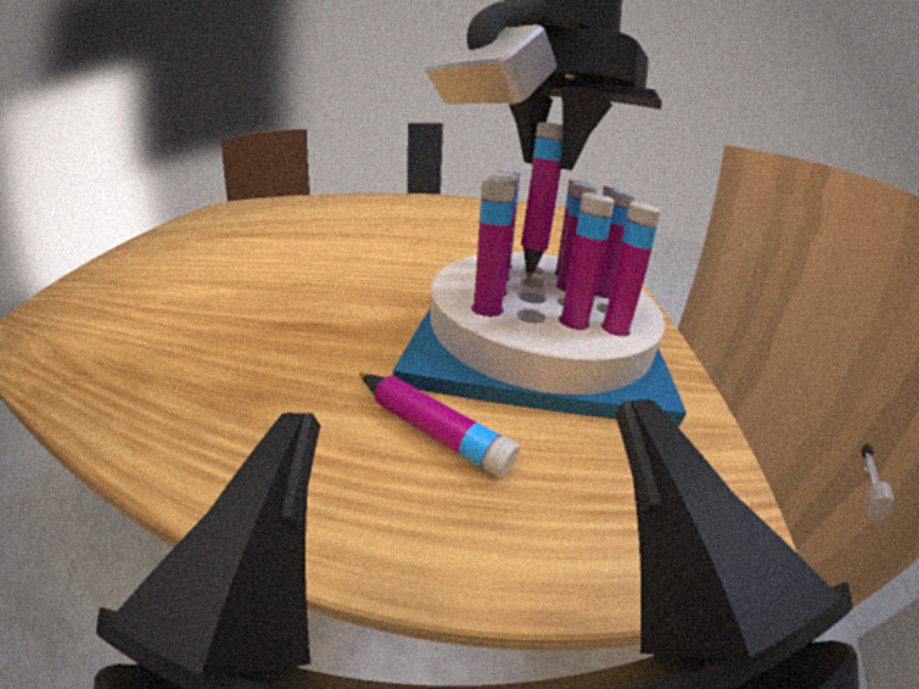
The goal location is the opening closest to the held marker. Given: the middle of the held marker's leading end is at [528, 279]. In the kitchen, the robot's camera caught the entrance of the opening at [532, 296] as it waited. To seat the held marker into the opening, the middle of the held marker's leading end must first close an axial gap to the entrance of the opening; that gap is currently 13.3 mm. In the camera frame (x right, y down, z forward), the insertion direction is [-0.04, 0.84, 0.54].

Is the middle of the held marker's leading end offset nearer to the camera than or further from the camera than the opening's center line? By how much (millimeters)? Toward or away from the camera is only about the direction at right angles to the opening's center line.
Hard to tell from this view: probably between 6 mm nearer and 5 mm further. A closer look or another angle would help.

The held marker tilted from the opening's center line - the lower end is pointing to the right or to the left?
left

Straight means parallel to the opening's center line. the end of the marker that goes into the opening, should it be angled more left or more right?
right

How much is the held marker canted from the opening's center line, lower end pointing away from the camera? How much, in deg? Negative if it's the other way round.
-5

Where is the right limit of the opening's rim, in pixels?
[545, 299]

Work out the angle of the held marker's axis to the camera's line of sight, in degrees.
73°

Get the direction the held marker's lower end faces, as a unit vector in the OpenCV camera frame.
[-0.10, 0.87, 0.48]

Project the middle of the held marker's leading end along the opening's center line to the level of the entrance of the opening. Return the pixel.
[525, 297]
